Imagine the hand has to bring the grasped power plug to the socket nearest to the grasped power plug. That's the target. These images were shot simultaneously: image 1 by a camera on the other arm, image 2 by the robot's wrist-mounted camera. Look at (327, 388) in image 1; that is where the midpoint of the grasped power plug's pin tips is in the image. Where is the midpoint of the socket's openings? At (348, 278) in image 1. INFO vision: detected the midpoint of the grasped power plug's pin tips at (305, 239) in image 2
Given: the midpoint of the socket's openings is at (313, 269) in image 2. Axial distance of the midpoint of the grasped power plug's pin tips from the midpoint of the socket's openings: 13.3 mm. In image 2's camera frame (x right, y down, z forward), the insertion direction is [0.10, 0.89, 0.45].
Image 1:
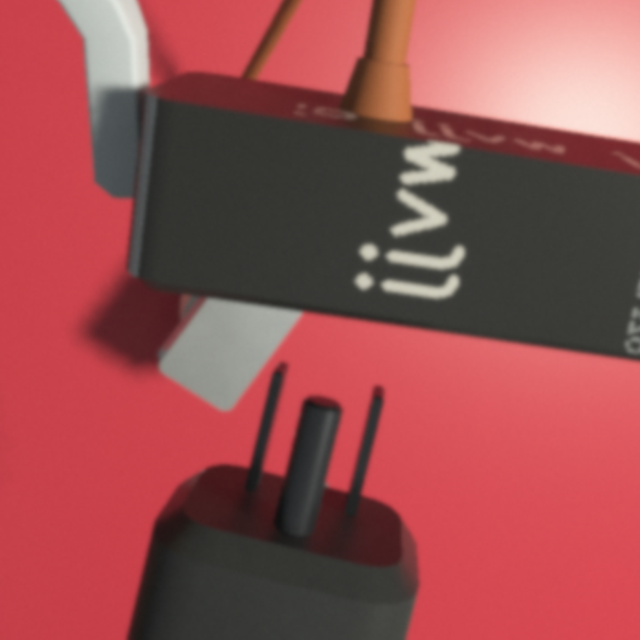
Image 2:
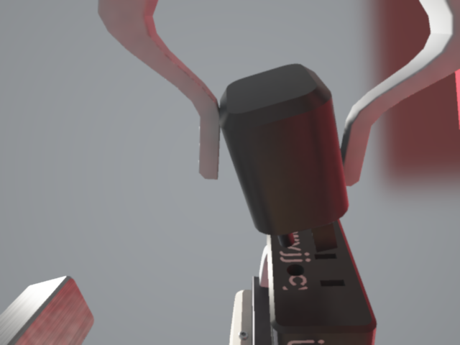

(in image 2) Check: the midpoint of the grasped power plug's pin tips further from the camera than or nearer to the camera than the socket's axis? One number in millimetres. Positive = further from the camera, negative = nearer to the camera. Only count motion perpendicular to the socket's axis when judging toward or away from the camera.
-0.7
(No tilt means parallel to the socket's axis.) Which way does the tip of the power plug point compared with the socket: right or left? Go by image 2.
Right
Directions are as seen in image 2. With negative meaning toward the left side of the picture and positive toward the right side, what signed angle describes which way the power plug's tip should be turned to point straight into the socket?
-10°
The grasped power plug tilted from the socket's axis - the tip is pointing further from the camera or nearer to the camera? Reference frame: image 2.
Further
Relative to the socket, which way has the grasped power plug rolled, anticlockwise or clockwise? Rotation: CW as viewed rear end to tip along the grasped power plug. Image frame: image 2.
Anticlockwise
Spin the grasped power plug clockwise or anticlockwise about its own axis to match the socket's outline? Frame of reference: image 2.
Clockwise
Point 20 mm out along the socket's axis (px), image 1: (323, 429)
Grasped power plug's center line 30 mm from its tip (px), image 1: (269, 627)
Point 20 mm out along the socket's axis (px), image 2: (313, 220)
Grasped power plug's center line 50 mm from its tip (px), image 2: (268, 93)
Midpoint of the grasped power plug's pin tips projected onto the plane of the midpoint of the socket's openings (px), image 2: (306, 270)
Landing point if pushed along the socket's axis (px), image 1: (344, 284)
